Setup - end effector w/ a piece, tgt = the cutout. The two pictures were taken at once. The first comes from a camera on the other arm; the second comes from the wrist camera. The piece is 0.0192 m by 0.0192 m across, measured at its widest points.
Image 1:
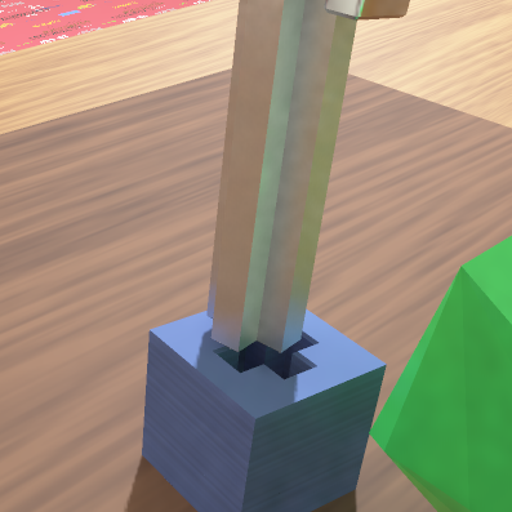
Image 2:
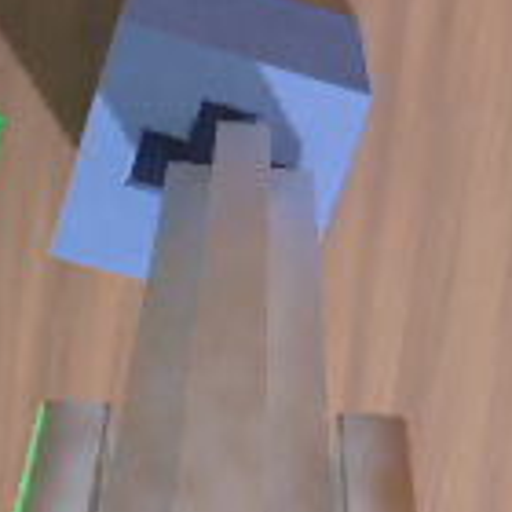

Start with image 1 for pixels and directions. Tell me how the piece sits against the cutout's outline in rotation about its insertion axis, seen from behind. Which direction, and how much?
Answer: Counterclockwise, 14 degrees
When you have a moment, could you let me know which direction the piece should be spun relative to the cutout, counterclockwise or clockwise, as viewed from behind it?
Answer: Clockwise
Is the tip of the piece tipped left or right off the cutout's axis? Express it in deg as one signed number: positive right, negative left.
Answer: 0
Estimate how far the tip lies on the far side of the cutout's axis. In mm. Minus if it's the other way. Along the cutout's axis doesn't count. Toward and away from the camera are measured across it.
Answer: 3.0
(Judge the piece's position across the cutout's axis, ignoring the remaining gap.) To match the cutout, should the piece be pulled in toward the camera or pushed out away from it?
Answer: Pulled in
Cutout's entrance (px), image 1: [266, 346]
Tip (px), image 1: [252, 329]
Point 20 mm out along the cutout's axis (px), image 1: [279, 260]
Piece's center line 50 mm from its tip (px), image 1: [286, 89]
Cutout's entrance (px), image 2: [207, 176]
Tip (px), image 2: [240, 189]
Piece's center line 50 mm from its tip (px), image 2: [226, 388]
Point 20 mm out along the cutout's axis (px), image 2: [199, 241]
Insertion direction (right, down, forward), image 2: [-0.06, -0.29, 0.96]
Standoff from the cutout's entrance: 1.9 mm
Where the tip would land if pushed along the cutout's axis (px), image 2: [240, 183]
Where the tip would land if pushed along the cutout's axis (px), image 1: [251, 336]
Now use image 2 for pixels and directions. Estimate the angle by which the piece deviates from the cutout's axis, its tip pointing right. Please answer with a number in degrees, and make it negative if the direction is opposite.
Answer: 0
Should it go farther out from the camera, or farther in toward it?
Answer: Farther in toward the camera, 0.7 mm.
